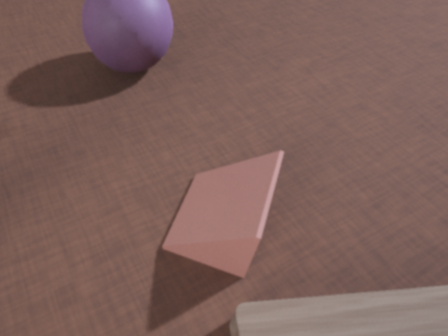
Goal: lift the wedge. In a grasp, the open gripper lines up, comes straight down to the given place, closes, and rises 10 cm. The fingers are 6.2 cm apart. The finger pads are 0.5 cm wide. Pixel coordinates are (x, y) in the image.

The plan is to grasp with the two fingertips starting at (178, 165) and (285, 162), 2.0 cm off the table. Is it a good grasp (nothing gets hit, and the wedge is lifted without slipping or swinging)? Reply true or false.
false
